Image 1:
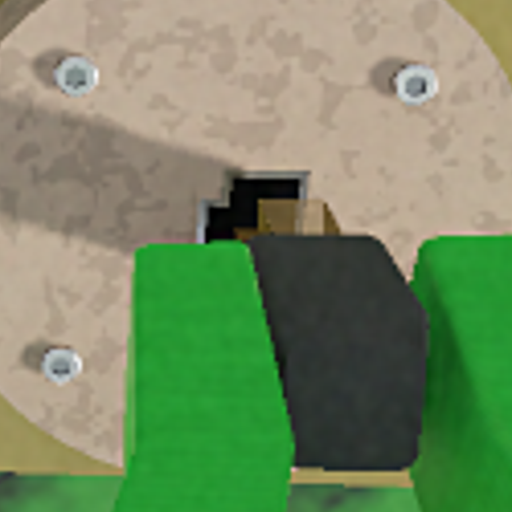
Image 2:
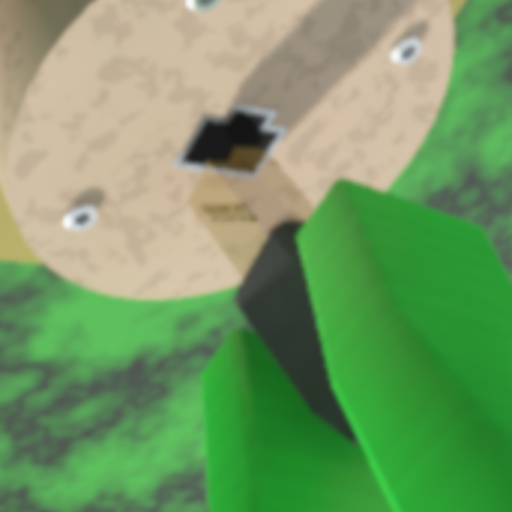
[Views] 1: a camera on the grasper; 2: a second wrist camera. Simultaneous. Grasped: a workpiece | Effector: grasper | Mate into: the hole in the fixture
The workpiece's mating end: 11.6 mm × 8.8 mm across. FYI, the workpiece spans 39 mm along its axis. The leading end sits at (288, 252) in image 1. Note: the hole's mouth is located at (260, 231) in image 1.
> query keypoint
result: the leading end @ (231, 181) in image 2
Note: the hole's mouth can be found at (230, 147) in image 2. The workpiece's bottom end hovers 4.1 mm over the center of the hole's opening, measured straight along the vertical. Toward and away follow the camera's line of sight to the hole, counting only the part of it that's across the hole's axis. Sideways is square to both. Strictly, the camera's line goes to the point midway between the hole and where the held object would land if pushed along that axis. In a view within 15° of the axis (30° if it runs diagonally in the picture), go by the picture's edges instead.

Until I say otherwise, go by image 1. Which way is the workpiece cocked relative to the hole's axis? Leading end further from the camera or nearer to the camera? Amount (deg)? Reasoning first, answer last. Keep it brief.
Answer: If it were straight, the workpiece would be seen about 25° from end-on
It's seen about 20° from end-on
Its rear end leans 25 - 20 = 5° nearer to the camera, so its leading end points further from the camera
Answer: further, 5°

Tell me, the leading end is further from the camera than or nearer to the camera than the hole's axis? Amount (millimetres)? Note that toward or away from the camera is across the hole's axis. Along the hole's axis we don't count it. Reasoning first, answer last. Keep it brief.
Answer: Image 1: leading end at (288, 252), hole at (260, 231)
Image 2: leading end at (231, 181), hole at (230, 147)
Let g be the gap along the axis, d the offset away from image 1's camera, and s the offset to the right in image 1
s ≈ 1.9 mm
In image 1 it looks 3.1 mm out along the axis: 0.41 g + 0.91 d - 0.01 s = 3.1
In image 2 it looks 3.7 mm out along the axis: 0.76 g - 0.31 d + 0.58 s = 3.7
Solving: g = 4.1 mm, d = 1.6 mm
Answer: further, 1.6 mm

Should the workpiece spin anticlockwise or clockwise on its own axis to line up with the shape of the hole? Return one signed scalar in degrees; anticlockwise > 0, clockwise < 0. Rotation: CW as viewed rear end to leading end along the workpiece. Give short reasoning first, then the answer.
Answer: Across its leading end, its midline runs from (245, 252) to (332, 252)
Matched to the hole, that would run from (245, 250) to (332, 254)
So it's rolled about 3° anticlockwise
Answer: -3
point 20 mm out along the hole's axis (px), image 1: (293, 312)
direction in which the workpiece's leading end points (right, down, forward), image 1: [0.10, -0.32, 0.94]
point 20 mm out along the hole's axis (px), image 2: (299, 255)
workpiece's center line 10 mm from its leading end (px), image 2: (272, 232)
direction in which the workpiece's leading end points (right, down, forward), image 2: [-0.39, -0.67, 0.63]
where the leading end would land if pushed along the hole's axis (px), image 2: (218, 160)
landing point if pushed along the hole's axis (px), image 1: (282, 237)
